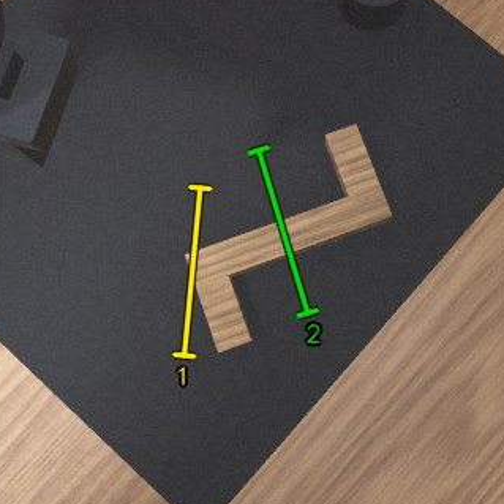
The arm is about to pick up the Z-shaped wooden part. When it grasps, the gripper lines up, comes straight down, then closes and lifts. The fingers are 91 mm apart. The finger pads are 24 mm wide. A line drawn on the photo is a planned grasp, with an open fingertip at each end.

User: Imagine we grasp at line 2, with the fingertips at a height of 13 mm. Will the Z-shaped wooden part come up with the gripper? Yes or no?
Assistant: No
